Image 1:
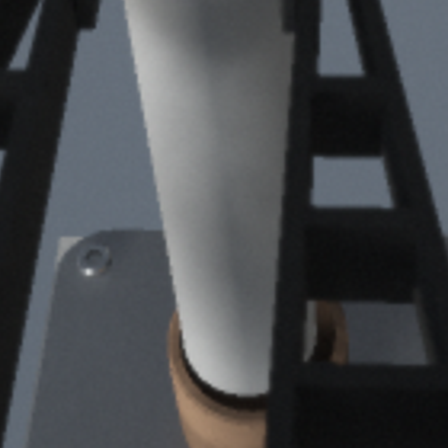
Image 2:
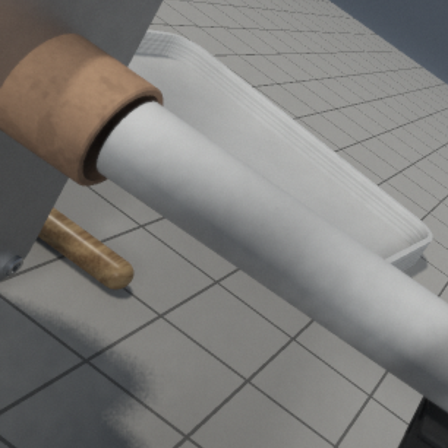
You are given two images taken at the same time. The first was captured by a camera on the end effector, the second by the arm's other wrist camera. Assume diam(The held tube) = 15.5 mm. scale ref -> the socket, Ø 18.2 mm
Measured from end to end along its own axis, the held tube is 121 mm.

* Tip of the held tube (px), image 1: (249, 331)
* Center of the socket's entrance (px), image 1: (257, 335)
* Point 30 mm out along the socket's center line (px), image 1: (240, 193)
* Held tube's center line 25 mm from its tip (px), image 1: (235, 211)
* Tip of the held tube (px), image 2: (130, 138)
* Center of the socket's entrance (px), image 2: (122, 138)
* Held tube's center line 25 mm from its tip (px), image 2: (248, 219)
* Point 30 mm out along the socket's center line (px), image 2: (263, 236)
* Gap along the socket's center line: 1 mm
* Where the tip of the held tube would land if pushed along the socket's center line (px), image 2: (124, 134)
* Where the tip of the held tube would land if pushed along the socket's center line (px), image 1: (250, 336)
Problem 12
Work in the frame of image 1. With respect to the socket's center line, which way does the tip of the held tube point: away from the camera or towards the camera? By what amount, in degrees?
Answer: 0°
